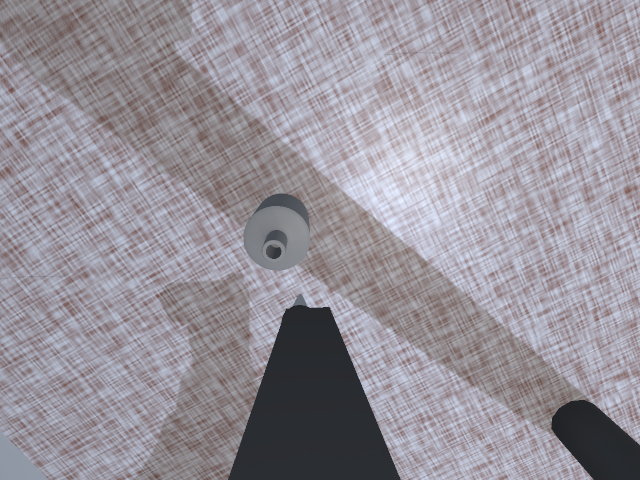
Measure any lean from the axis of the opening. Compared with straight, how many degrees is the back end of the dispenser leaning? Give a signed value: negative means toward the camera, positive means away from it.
-5.2°

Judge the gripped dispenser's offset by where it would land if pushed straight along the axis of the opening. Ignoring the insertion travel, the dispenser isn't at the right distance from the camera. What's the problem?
It's too close to the camera.

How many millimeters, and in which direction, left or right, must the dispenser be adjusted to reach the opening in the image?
15.5 mm, left
